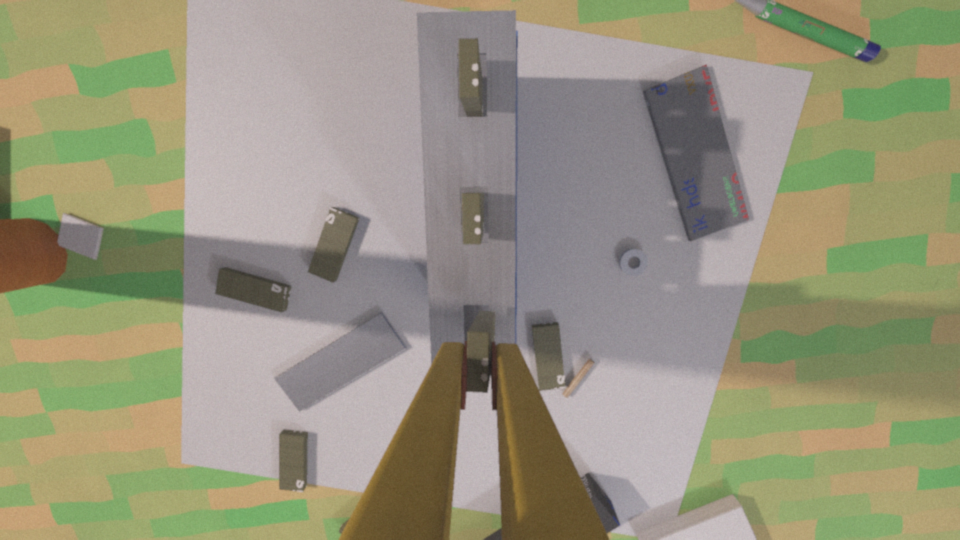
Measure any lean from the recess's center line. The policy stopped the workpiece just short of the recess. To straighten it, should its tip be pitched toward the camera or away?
Its tip should be pitched toward the camera.

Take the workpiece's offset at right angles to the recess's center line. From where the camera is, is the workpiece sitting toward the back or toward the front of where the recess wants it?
front

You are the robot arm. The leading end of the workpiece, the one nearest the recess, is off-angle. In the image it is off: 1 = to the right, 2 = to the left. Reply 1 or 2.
1

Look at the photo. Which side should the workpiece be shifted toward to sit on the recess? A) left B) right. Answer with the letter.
A

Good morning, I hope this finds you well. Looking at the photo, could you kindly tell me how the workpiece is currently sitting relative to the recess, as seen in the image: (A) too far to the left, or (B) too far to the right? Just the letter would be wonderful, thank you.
B
